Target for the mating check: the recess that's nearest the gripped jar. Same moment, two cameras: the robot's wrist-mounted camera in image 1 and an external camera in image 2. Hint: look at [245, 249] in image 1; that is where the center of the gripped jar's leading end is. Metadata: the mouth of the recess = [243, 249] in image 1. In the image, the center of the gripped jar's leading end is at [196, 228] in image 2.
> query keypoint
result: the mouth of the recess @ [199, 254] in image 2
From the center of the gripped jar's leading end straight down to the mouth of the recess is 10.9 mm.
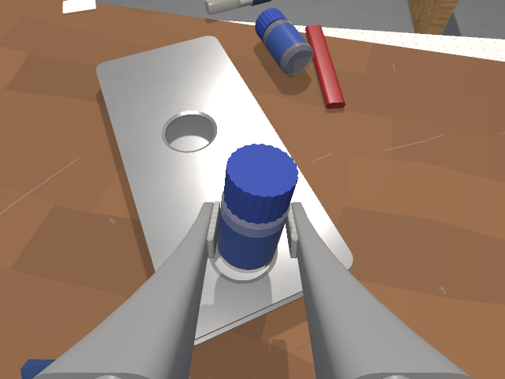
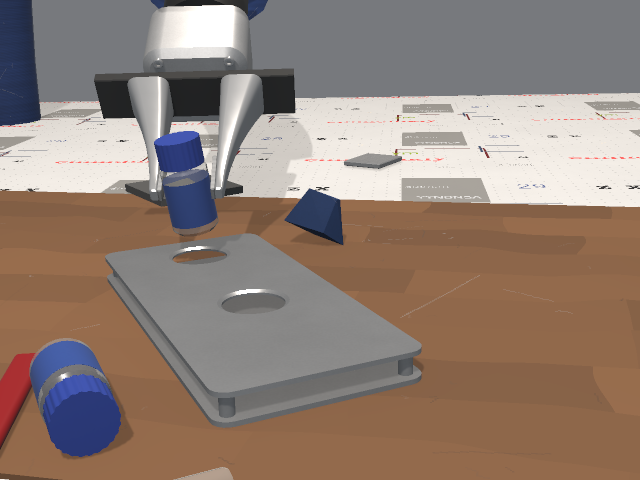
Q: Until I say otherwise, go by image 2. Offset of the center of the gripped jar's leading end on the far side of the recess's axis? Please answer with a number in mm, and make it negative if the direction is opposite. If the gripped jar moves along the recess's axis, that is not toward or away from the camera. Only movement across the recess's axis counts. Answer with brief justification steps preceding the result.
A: Image 2: lower end at [196, 228], recess at [199, 254]
Image 1: lower end at [245, 249], recess at [243, 249]
Let g be the gap along the axis, d the offset away from image 2's camera, and s the offset to the right in image 2
s ≈ -0.6 mm
In image 2 it looks 11.8 mm out along the axis: 0.96 g + 0.29 d = 11.8
In image 1 it looks -0.1 mm out along the axis: 0.39 g - 0.92 d - 0.06 s = -0.1
Solving: g = 10.9 mm, d = 4.8 mm
Final answer: 4.8
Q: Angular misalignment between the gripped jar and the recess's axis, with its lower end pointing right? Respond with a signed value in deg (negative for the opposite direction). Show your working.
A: Lower end at [196, 228]
30 mm back along its center line: [182, 166]
If it were straight, that would be at [192, 163]
The difference has a component of 9.6 px left
At about 2.31 px/mm, that's 9.6 / 2.31 = 4.2 mm
Its top leans asin(4.2 / 30) = 8° that way, so its lower end points right
Final answer: 8
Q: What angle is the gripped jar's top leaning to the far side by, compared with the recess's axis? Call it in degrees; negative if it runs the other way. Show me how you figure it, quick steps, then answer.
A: If it were straight, the gripped jar would be seen about 75° from end-on
It's seen about 69° from end-on
Its top leans 75 - 69 = 6° to the near side, so its lower end points to the far side
Final answer: -6
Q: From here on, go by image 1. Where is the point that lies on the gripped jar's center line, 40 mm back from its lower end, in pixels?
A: [261, 175]
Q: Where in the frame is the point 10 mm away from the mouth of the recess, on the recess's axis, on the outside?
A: [242, 239]
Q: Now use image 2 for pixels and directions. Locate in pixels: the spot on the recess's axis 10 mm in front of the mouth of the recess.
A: [198, 233]
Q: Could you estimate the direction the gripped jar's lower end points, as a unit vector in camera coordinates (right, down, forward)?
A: [0.15, 0.91, 0.40]
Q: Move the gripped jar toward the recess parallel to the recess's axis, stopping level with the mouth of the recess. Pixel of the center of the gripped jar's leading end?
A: [198, 252]
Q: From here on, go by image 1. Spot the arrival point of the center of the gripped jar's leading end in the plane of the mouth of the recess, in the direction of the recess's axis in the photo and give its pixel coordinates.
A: [246, 260]
